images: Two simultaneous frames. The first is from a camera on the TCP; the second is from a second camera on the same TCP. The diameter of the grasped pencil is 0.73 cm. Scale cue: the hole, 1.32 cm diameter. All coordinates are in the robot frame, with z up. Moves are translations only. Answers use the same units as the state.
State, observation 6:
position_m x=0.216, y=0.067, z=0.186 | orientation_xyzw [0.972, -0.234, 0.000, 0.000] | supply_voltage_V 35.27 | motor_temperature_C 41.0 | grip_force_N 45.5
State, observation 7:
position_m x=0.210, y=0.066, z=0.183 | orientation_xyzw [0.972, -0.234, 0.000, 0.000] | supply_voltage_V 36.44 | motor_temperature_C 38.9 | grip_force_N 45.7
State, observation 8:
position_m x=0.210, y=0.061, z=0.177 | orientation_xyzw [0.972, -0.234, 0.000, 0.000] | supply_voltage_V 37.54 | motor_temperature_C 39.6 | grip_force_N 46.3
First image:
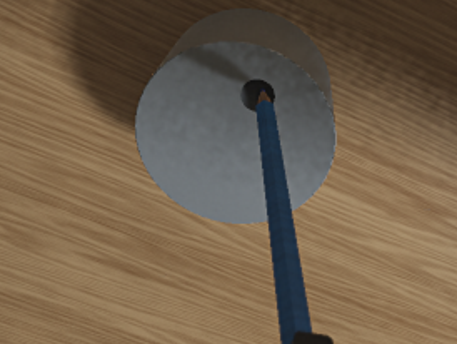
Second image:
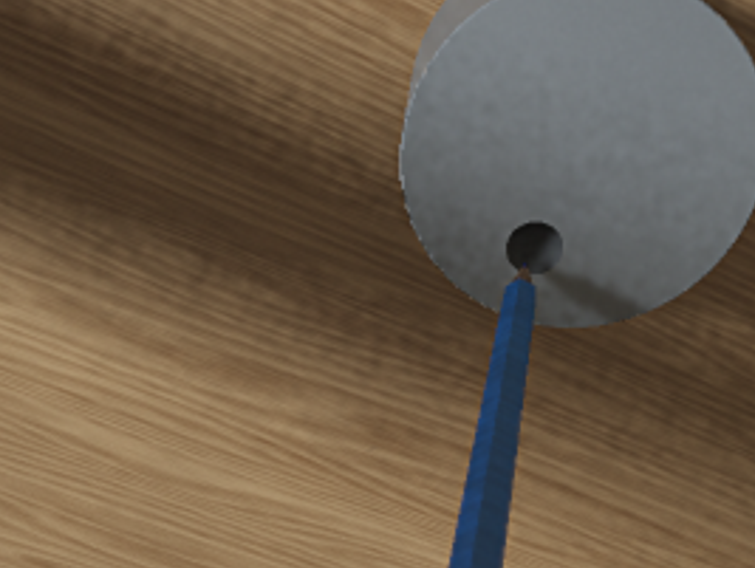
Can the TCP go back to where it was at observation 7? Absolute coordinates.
x=0.210, y=0.066, z=0.183

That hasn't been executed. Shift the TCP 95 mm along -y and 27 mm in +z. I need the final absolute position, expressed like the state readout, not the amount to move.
x=0.210, y=-0.034, z=0.204
